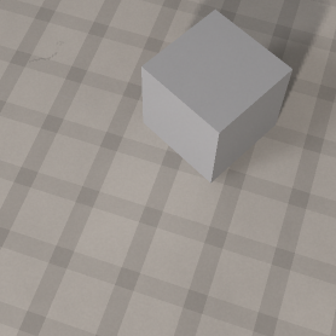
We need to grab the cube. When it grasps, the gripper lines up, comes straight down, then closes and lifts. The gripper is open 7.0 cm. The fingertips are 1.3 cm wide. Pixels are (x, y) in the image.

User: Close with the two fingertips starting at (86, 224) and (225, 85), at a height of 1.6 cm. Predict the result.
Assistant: A finger hits the cube on the way in.
